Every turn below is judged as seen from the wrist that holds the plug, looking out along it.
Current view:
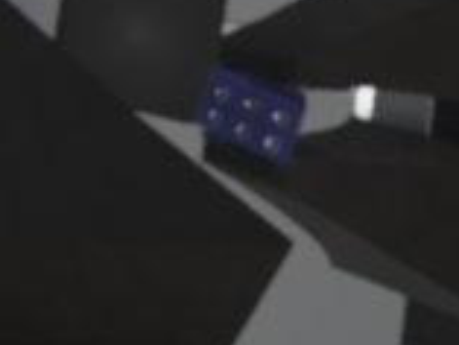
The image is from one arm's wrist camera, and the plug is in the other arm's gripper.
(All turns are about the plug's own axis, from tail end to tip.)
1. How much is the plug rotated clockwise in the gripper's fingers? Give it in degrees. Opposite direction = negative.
-9
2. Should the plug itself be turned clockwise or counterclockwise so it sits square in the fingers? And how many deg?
9° clockwise
